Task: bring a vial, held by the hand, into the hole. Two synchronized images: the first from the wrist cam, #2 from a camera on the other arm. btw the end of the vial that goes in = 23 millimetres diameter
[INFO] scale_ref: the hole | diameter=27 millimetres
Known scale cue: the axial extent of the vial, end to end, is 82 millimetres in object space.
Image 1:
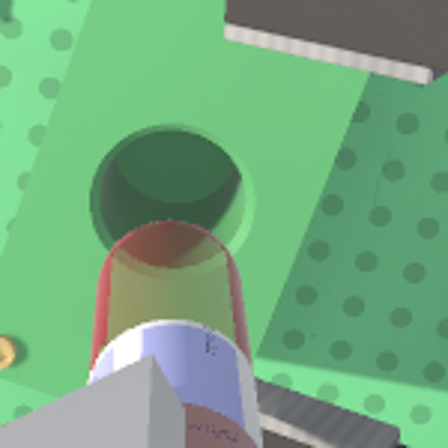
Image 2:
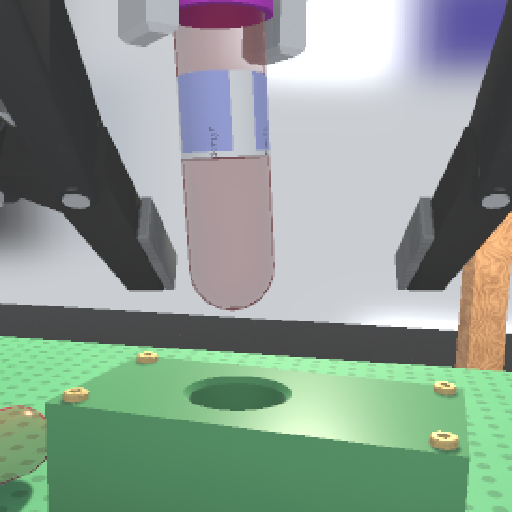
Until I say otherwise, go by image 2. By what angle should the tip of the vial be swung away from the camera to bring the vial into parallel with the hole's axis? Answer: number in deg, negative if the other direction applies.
-2.1
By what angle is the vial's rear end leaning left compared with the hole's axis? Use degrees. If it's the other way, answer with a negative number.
3.9
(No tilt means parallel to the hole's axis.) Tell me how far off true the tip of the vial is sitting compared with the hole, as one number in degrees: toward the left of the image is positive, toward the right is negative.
-3.9°
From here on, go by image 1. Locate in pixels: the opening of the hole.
(172, 203)
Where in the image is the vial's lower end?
(168, 260)
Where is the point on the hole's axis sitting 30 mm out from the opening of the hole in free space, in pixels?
(167, 268)
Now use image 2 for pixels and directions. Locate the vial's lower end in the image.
(234, 308)
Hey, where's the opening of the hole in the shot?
(237, 391)
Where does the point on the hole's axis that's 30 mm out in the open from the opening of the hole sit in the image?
(239, 285)
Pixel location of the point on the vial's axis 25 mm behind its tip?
(229, 217)
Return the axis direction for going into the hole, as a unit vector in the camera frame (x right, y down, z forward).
[-0.03, 0.99, 0.14]
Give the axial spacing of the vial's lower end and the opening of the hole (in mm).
24
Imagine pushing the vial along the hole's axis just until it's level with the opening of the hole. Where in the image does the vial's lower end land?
(232, 391)
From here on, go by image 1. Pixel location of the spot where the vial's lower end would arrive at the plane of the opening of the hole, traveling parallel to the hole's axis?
(172, 210)
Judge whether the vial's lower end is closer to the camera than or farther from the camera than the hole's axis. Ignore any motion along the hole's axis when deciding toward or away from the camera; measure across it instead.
Farther
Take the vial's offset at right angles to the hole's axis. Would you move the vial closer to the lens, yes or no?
Yes
